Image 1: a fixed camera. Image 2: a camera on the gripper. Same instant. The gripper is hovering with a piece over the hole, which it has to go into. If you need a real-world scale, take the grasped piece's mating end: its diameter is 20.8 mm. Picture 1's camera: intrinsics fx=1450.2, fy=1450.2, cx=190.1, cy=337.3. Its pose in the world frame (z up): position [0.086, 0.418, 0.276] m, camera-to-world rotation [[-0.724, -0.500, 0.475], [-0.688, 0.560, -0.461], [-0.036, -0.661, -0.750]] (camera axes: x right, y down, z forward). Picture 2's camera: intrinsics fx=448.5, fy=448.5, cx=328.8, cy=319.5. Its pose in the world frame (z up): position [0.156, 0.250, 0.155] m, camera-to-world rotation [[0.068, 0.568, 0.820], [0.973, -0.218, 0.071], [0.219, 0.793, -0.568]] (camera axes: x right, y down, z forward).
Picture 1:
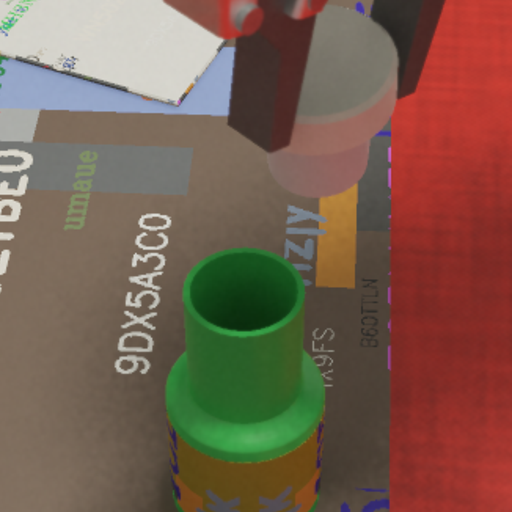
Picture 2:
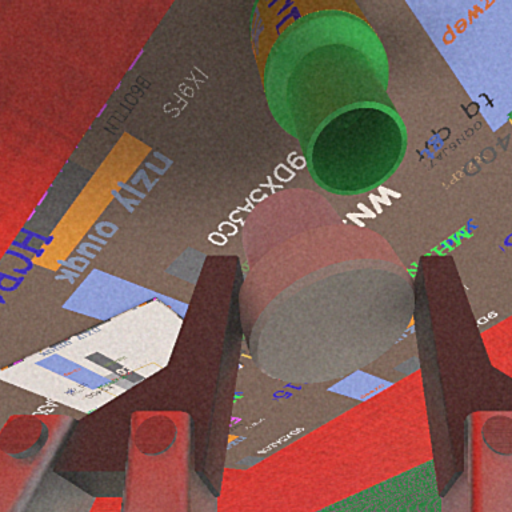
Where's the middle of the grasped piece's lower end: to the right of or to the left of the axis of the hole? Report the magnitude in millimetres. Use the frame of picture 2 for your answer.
19 mm left
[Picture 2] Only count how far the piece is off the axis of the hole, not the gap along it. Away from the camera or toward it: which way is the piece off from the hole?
toward
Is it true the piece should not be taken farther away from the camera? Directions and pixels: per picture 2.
No
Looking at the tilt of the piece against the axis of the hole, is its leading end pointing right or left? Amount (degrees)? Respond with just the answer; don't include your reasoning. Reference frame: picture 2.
8 degrees left
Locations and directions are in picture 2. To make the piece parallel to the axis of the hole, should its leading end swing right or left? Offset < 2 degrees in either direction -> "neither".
right
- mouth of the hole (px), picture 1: [243, 290]
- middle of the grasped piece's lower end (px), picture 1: [317, 158]
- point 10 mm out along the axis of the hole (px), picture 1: [243, 255]
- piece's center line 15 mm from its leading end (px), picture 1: [316, 105]
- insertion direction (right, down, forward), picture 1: [0.04, 0.66, 0.75]
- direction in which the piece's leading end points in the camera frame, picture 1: [0.09, 0.55, 0.83]
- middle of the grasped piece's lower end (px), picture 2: [289, 231]
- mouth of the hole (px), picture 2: [357, 152]
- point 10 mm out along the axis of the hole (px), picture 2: [368, 179]
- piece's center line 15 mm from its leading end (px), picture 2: [314, 281]
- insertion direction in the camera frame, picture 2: [-0.22, -0.79, 0.57]
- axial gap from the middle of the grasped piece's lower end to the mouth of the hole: 23 mm
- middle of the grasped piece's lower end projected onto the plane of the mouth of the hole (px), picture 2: [272, 163]
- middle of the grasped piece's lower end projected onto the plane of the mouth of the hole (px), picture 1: [314, 241]
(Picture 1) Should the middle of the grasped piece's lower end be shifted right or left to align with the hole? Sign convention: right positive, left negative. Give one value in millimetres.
-14
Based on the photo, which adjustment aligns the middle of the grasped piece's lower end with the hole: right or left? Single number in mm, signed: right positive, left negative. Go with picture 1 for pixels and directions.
-14
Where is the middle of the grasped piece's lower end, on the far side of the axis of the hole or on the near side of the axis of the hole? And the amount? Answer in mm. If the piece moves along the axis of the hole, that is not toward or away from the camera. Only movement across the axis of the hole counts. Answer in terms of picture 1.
14 mm to the far side
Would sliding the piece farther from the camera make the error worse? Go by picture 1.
Yes
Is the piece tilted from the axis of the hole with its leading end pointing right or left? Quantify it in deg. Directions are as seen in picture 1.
3 degrees right
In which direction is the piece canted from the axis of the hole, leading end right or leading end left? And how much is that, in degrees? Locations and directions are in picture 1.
3 degrees right
